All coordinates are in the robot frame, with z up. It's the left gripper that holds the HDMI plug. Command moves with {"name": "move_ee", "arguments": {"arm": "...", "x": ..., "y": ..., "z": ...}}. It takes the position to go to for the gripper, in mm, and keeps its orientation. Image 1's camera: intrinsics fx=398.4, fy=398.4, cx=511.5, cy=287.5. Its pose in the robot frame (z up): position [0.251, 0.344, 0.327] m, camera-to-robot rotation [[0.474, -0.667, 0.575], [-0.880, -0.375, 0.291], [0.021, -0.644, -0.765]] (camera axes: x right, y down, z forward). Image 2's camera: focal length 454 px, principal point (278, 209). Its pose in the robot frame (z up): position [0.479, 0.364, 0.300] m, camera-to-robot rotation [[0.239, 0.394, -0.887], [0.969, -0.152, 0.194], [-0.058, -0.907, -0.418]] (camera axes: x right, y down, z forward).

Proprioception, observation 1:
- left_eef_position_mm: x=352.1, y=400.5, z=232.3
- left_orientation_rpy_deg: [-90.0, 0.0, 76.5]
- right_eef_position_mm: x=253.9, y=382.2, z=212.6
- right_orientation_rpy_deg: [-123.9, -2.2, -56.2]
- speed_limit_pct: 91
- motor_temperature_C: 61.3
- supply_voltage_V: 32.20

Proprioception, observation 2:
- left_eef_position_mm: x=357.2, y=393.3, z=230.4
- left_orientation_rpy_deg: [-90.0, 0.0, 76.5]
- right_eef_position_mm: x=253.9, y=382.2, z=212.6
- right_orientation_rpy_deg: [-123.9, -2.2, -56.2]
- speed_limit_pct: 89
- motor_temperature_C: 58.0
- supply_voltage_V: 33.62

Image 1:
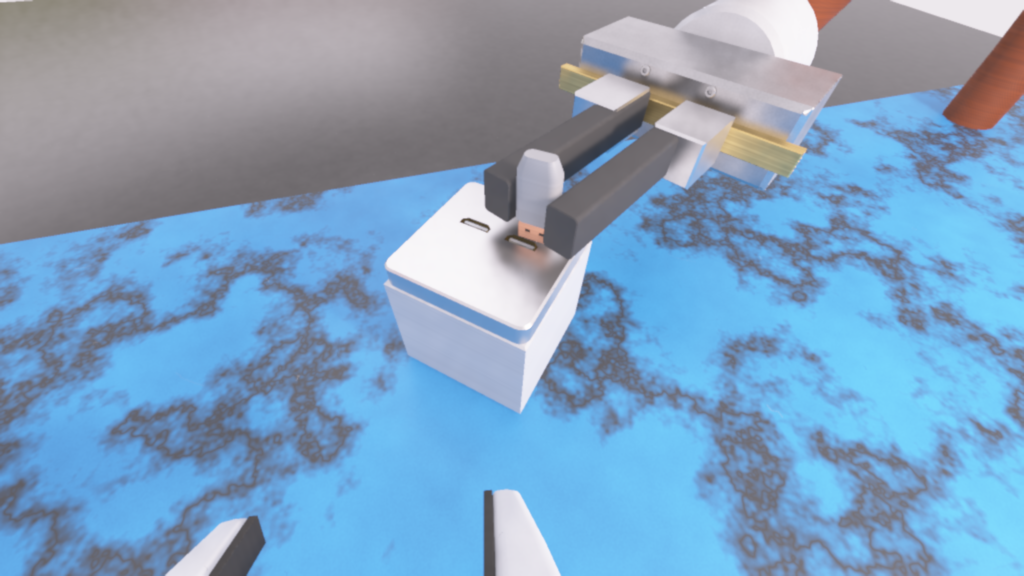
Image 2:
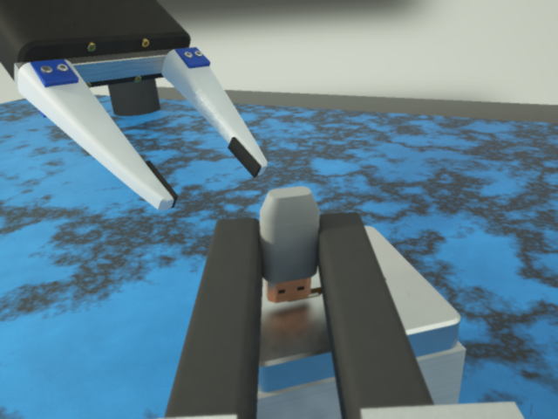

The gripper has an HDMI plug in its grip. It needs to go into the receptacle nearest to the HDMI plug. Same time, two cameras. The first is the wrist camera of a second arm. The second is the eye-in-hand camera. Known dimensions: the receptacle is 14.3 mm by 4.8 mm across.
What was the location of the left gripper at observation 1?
x=352.1, y=400.5, z=232.3
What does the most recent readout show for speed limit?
89%
